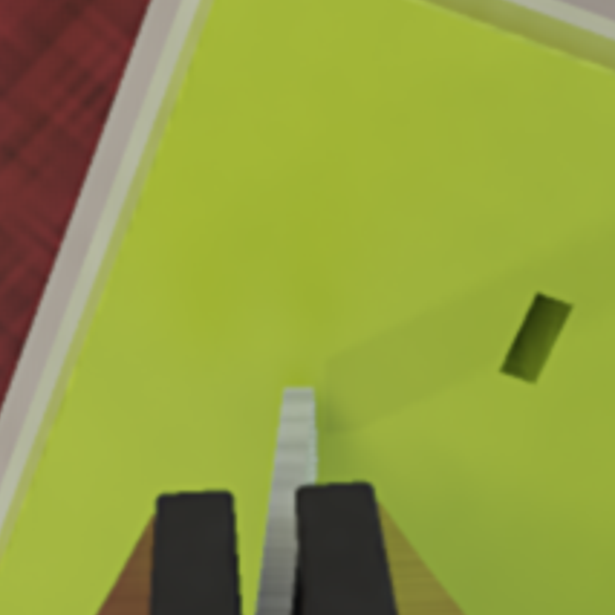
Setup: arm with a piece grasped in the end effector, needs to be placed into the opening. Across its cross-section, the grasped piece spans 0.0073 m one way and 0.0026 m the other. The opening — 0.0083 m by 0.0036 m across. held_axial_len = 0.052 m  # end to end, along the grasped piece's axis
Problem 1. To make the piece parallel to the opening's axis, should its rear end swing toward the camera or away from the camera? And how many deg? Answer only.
0°

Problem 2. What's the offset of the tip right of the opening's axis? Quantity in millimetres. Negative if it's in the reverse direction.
-22.2

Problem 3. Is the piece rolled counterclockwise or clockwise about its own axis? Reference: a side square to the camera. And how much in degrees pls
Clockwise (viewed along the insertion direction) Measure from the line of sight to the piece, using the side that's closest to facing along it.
counterclockwise, 8°

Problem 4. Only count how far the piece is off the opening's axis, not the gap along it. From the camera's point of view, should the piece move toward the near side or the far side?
Toward the near side.

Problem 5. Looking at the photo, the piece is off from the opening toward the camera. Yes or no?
No

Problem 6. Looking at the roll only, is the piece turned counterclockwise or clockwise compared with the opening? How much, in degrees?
counterclockwise, 25°

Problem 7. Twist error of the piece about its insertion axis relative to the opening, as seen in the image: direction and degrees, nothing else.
counterclockwise 25°

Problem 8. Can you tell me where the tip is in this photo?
[300, 424]

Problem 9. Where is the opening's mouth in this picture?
[535, 338]

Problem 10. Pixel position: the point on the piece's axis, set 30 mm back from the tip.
[281, 601]

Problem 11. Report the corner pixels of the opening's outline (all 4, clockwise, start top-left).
[536, 291], [574, 305], [535, 384], [498, 371]

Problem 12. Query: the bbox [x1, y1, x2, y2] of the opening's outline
[498, 291, 574, 384]

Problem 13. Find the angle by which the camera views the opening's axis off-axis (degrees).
24°

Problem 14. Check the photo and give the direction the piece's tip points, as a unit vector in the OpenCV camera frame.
[0.14, -0.41, 0.90]

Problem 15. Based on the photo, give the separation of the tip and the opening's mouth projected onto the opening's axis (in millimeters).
2.3 mm

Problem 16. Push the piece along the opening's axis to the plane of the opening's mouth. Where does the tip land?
[299, 414]

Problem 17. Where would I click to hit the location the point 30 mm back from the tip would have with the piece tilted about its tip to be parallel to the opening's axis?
[317, 591]

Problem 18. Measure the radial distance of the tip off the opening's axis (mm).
22.3 mm

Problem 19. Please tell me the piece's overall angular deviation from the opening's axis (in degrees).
5°
